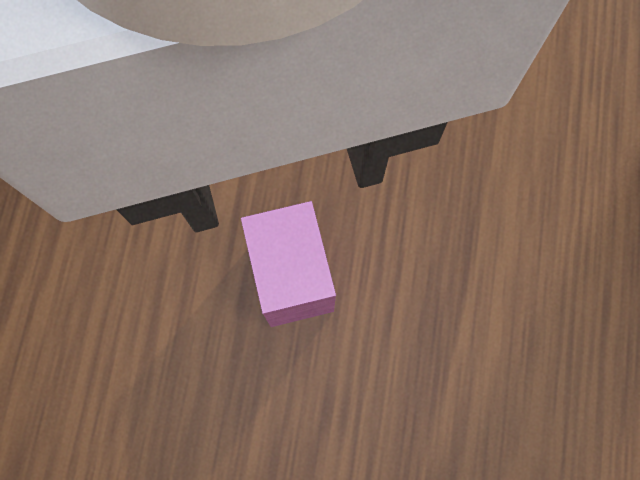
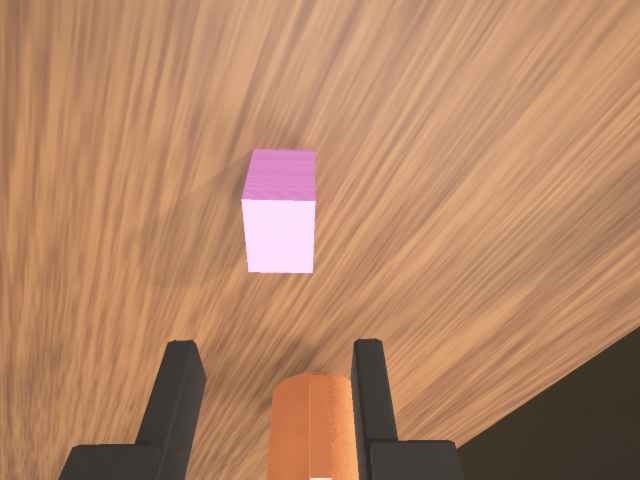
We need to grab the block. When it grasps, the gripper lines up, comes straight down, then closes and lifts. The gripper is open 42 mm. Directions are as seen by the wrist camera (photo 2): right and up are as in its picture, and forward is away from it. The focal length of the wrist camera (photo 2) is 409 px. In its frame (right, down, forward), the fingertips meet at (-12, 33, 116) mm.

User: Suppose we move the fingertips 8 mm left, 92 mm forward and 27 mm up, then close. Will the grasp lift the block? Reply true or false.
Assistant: false

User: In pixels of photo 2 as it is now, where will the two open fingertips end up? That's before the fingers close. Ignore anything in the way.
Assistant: (239, 251) and (322, 250)

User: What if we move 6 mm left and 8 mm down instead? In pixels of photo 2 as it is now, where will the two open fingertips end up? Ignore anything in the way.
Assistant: (182, 383) and (331, 382)

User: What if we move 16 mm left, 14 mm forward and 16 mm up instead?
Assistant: (166, 295) and (299, 294)

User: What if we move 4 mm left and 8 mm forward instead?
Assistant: (196, 348) and (335, 347)

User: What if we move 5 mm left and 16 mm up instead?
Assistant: (187, 300) and (335, 299)

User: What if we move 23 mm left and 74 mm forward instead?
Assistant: (198, 311) and (288, 310)

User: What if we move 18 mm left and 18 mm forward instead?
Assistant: (165, 341) and (293, 340)

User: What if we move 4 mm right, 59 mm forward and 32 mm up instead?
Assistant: (251, 241) and (349, 241)

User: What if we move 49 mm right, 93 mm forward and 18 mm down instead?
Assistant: (351, 339) and (433, 339)
